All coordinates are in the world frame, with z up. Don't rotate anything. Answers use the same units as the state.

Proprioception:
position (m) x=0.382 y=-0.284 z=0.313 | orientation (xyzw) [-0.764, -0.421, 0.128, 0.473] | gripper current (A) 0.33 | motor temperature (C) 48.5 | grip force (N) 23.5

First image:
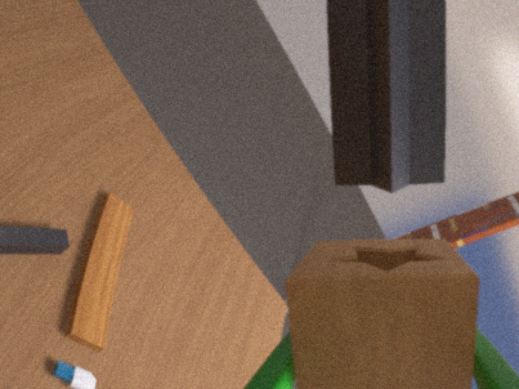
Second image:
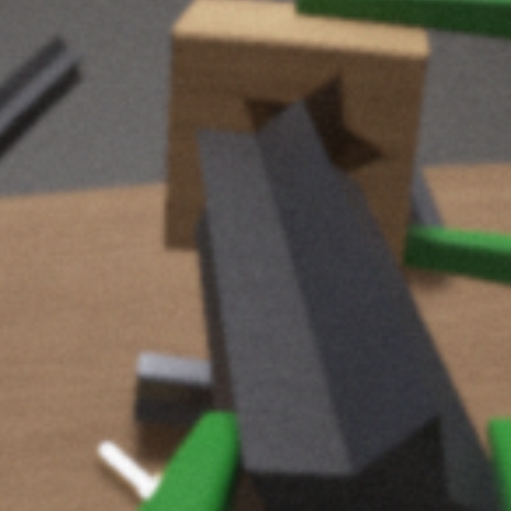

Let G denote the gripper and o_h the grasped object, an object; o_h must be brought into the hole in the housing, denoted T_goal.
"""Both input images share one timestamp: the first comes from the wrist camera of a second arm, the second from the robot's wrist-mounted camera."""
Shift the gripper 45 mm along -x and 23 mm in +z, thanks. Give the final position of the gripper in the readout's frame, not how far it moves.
x=0.337 y=-0.284 z=0.336
